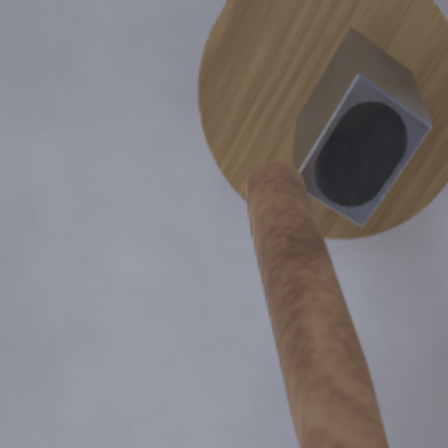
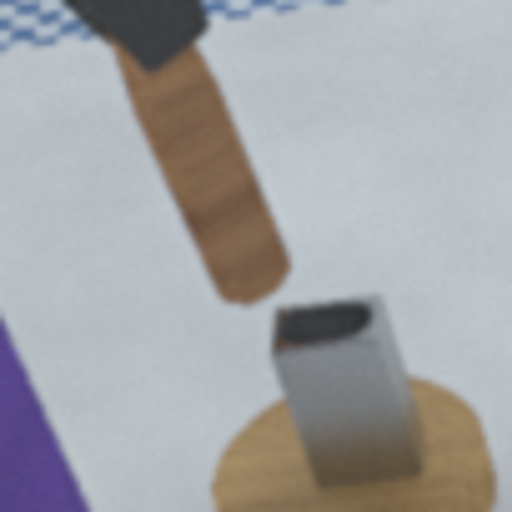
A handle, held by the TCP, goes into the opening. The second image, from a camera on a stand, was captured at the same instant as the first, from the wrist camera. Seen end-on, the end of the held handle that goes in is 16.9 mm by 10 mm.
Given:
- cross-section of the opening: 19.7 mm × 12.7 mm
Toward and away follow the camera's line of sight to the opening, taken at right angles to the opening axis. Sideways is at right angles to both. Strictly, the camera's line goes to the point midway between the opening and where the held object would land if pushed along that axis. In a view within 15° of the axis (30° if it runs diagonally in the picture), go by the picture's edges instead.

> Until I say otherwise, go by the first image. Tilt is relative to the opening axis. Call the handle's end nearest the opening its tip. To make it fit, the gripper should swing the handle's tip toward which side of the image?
Right

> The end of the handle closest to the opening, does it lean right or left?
It leans left.

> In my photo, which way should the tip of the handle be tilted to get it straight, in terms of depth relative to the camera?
Away from the camera

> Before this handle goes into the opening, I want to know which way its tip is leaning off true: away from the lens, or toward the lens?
Toward the lens

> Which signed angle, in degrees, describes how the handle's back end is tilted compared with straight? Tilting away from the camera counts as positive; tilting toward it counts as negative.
+5.7°

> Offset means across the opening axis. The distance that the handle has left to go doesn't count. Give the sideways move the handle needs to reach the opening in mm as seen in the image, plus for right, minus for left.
+15.2 mm

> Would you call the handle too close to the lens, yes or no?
No

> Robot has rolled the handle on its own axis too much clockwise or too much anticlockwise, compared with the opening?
anticlockwise

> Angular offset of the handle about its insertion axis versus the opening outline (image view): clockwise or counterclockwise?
counterclockwise

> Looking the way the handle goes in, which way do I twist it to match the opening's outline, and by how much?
Clockwise, 33.7°
